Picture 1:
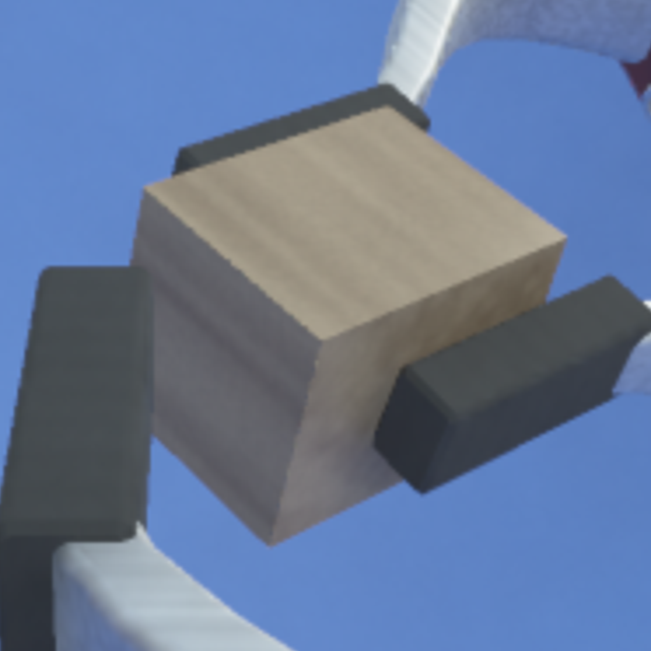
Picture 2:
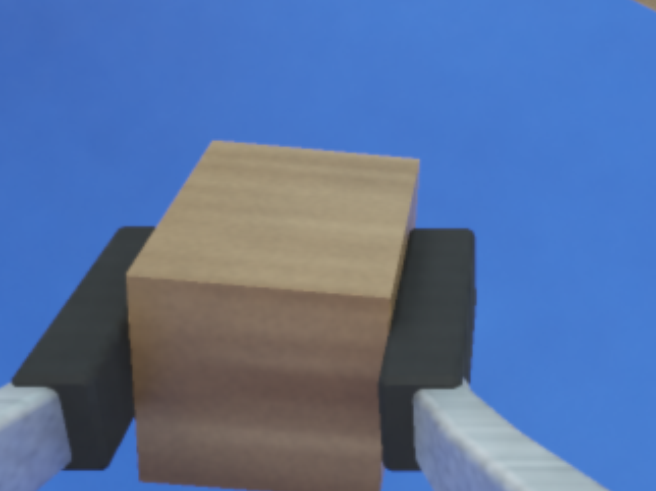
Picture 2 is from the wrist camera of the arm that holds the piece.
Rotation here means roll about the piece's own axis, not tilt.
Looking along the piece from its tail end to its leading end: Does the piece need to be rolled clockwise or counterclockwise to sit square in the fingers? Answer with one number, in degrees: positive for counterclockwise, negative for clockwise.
+5

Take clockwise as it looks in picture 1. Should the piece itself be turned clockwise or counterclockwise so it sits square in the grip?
clockwise

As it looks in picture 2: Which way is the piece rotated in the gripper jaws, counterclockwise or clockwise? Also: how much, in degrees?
5 degrees clockwise

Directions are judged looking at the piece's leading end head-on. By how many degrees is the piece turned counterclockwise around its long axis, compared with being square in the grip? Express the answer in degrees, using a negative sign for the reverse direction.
+5
